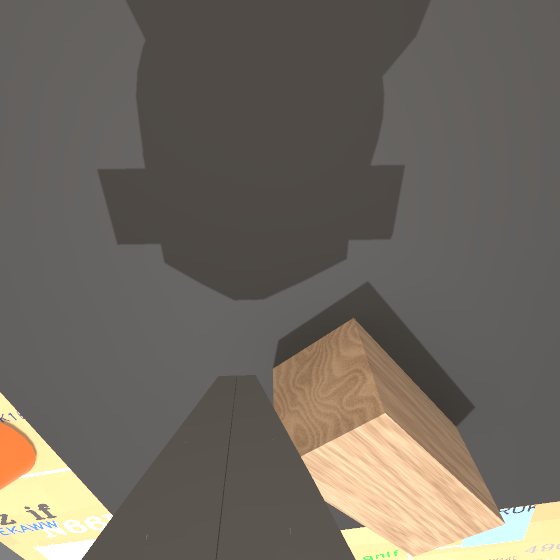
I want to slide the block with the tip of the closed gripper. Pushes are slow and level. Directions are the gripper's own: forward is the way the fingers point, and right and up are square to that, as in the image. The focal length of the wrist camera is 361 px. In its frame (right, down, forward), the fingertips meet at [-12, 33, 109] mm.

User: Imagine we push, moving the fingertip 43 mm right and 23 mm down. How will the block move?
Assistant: It slides, and turns clockwise by about 10° (seen from above).

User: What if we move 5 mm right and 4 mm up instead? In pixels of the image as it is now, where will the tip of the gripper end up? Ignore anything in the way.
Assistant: [253, 380]

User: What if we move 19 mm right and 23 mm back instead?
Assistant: [310, 463]

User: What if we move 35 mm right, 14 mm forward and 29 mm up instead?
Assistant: [353, 280]

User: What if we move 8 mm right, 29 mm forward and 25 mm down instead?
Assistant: [267, 376]

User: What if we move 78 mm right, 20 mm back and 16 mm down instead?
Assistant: [512, 476]
